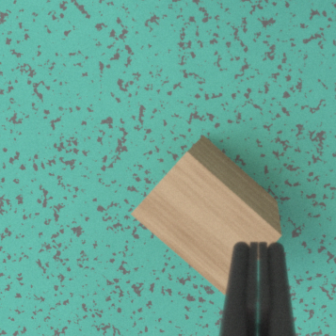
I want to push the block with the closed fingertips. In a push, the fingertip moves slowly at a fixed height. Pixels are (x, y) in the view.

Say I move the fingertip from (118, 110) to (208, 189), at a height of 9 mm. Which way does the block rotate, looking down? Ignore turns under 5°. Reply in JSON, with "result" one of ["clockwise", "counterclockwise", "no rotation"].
{"result": "no rotation"}
